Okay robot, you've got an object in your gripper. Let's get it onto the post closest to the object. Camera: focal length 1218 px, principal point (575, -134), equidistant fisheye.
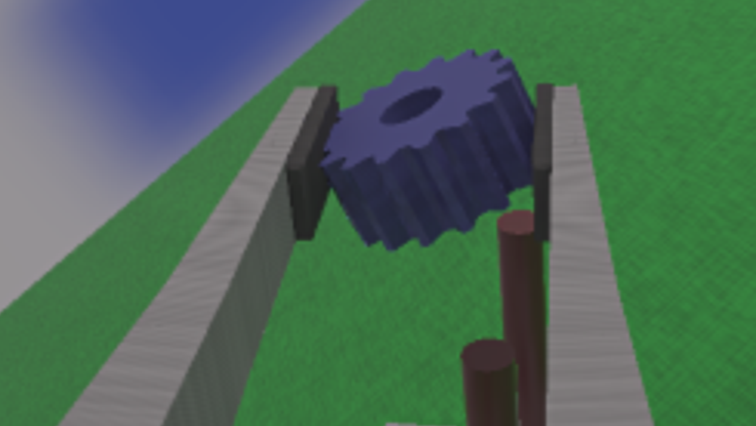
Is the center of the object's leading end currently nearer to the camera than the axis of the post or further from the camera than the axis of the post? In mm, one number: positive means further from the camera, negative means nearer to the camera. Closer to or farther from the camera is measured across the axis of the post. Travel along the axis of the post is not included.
8
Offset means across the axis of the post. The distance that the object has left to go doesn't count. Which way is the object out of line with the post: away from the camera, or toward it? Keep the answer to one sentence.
It is out of line away from the camera.
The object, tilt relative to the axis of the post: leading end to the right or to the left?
right
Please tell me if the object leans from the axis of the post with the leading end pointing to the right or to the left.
right
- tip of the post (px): (487, 354)
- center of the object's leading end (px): (452, 185)
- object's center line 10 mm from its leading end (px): (419, 120)
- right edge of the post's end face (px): (515, 352)
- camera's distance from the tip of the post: 16.3 cm
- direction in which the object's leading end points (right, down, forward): [0.39, 0.89, 0.23]
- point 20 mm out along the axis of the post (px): (479, 227)
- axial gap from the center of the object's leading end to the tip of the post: 22 mm
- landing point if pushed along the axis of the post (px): (462, 322)
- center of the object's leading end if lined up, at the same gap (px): (478, 214)
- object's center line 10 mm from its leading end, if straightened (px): (448, 116)
